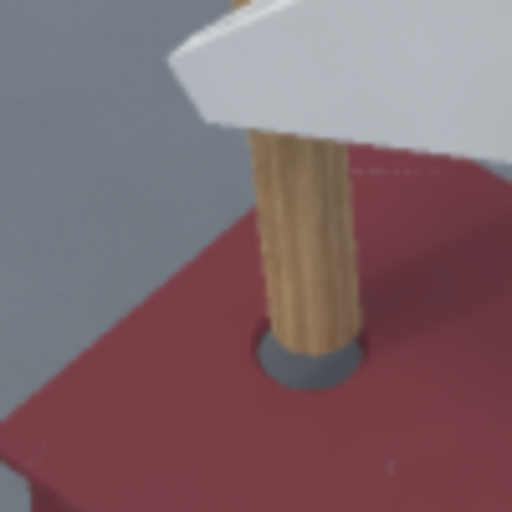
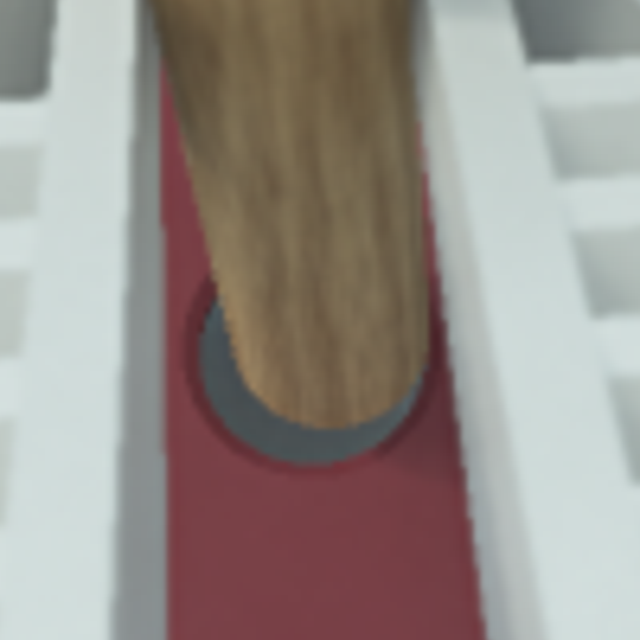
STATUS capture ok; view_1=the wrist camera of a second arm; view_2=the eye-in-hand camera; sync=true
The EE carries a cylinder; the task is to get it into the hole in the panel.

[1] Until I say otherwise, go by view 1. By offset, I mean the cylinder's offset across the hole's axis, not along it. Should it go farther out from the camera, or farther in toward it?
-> Farther in toward the camera, 0.7 mm.
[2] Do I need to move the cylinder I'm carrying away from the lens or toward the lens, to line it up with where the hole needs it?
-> I need to move it toward the lens.
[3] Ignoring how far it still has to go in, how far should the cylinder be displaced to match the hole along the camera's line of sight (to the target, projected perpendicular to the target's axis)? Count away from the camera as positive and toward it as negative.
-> -0.7 mm
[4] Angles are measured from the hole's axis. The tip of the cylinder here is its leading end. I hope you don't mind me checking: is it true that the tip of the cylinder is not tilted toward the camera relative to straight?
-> No
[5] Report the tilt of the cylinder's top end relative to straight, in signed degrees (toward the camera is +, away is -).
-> -2°
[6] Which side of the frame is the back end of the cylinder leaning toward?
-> Left
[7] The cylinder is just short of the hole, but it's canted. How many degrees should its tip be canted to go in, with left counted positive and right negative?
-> +6°
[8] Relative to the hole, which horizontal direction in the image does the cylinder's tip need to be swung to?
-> Left
